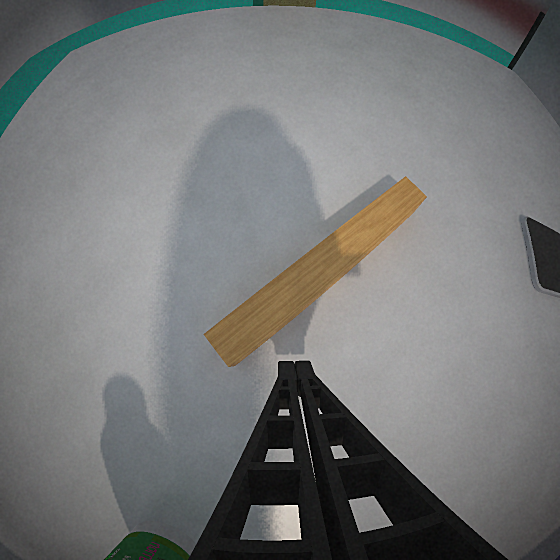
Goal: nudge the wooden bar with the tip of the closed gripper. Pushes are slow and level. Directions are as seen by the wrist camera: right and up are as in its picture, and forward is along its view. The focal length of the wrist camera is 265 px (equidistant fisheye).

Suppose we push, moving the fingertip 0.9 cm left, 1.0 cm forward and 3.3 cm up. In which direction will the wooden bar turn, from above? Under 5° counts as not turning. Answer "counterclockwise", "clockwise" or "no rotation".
clockwise

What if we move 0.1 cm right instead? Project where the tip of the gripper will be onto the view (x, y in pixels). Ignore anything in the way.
(296, 368)
